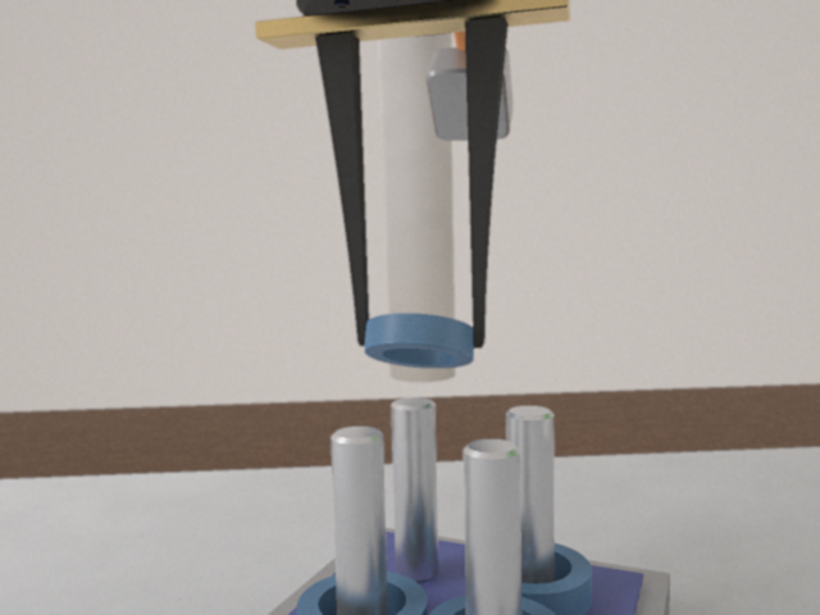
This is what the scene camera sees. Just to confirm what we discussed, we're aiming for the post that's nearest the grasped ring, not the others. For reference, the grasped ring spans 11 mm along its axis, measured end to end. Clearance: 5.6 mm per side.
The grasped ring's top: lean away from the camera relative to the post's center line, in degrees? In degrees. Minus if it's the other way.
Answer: 22

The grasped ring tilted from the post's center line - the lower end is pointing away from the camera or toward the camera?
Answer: toward

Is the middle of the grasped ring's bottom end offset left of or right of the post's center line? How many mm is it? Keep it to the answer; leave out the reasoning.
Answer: right, 2.3 mm

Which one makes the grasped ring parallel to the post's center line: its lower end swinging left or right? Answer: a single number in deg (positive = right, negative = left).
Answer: 6

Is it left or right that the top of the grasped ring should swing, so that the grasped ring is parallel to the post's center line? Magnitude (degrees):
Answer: left, 6°

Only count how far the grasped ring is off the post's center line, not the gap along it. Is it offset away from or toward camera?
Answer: Away

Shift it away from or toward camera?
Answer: Toward
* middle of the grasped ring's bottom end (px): (418, 357)
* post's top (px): (413, 401)
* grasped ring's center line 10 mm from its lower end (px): (420, 330)
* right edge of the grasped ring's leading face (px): (473, 361)
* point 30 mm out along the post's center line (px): (411, 316)
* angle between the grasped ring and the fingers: 25°
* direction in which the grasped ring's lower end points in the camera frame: [-0.08, 0.96, -0.28]
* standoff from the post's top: 14.2 mm
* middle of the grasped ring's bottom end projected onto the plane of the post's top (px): (419, 396)
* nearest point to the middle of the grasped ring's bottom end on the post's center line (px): (412, 361)
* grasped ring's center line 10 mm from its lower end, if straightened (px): (418, 329)
